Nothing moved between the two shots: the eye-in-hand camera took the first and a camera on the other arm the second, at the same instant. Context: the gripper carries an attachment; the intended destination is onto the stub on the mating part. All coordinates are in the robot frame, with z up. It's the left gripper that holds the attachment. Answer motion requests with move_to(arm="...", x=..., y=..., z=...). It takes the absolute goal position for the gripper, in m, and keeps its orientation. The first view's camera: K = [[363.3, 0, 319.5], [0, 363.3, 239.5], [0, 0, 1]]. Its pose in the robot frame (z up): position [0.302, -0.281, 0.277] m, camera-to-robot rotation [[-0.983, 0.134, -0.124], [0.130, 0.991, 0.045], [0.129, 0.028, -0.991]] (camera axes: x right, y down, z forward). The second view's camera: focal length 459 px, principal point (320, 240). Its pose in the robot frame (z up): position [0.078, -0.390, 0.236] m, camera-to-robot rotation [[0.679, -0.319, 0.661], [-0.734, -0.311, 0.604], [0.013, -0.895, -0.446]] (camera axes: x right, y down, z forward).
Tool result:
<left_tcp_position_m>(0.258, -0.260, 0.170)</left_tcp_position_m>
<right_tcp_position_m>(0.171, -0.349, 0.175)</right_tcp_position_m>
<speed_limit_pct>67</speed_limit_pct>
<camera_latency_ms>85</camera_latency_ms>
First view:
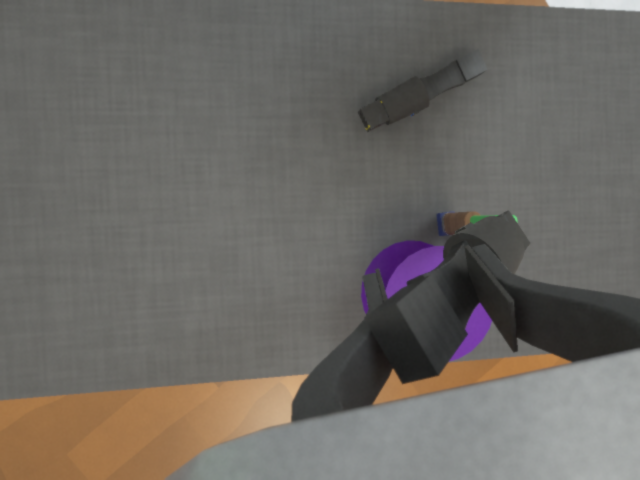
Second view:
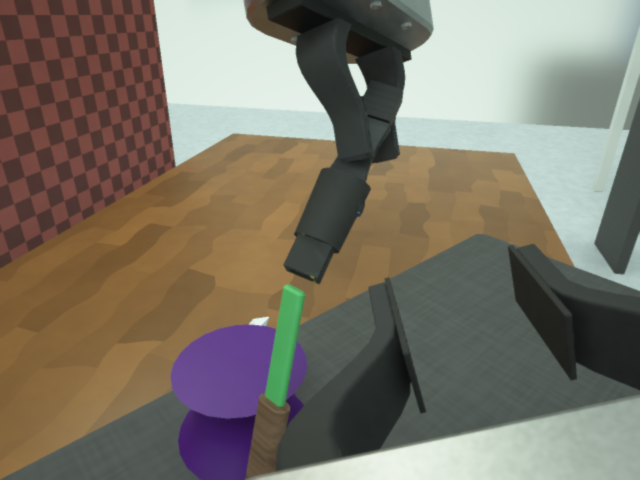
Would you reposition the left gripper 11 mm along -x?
move_to(arm="left", x=0.247, y=-0.260, z=0.170)

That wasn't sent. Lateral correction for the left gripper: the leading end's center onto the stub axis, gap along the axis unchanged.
move_to(arm="left", x=0.254, y=-0.261, z=0.171)
